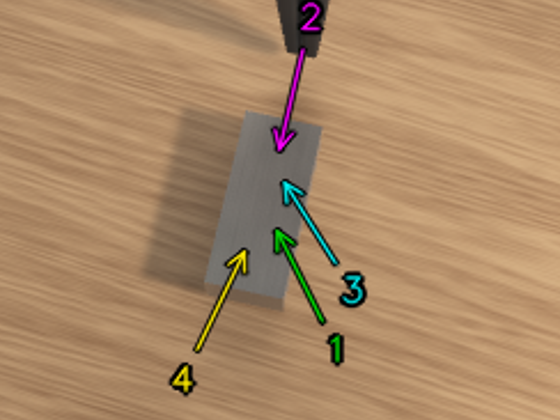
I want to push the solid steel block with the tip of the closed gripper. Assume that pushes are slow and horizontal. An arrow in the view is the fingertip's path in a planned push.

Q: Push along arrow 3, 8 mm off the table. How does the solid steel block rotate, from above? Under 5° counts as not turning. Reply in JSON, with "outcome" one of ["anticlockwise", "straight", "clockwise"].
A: {"outcome": "anticlockwise"}
